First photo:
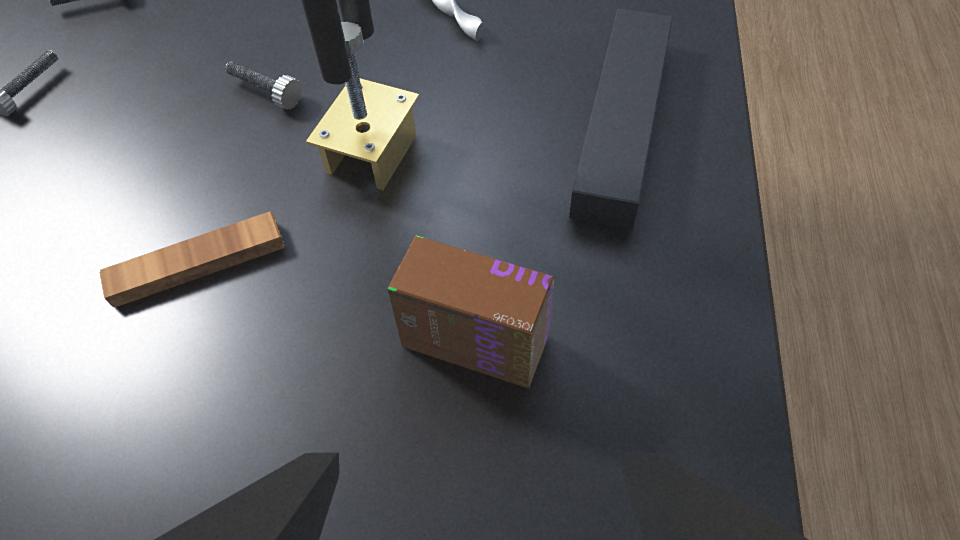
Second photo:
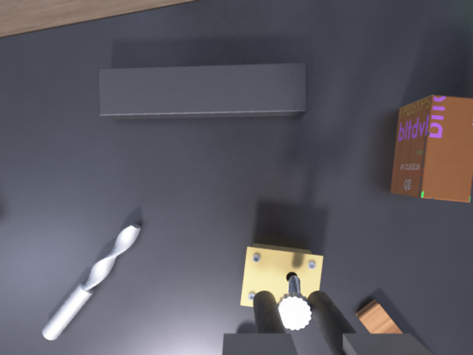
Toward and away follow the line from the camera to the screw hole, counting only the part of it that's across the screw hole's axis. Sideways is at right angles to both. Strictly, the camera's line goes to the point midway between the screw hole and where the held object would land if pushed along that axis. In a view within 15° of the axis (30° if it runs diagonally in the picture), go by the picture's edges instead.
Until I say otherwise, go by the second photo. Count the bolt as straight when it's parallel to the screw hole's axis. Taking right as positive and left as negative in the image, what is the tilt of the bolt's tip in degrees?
7.9°
